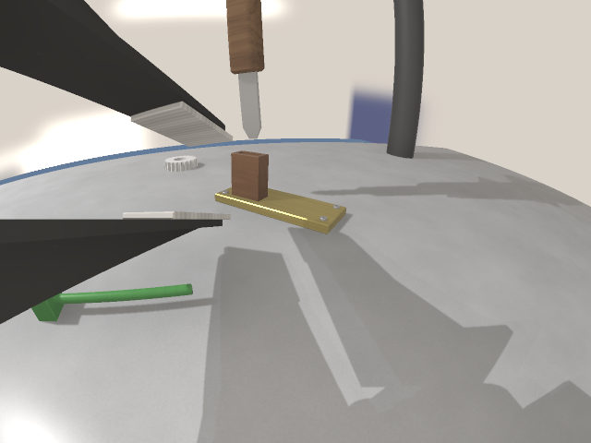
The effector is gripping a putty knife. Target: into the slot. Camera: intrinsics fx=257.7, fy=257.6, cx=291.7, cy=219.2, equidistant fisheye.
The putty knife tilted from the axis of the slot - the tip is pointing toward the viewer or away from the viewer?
away
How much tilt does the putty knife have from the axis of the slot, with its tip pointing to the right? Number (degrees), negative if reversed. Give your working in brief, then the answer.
Tip at (253, 138)
50 mm back along its center line: (247, 67)
If it were straight, that would be at (255, 67)
The difference has a component of 8.5 px to the left
At about 1.52 px/mm, that's 8.5 / 1.52 = 5.6 mm
Its top leans asin(5.6 / 50) = 6° that way, so its tip points to the right
=> 6
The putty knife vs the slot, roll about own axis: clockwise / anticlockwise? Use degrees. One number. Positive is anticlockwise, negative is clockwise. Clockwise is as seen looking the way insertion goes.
3
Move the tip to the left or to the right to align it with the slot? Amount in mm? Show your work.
Tip at (253, 138), slot at (249, 153)
Gap along the axis ≈ 8.5 mm
Pushed straight in, it lands at (252, 150)
Its miss has a component of 3.1 px to the right
Scale that way ≈ 1.47 px/mm
Offset = 3.1 / 1.47 = 2.1 mm
=> left, 2.1 mm
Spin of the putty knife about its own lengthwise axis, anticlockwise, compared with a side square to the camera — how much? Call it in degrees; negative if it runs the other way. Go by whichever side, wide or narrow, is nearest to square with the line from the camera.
-35
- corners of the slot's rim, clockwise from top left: (237, 152), (242, 151), (262, 154), (257, 155)
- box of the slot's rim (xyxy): [237, 151, 262, 155]
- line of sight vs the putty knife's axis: 77 degrees
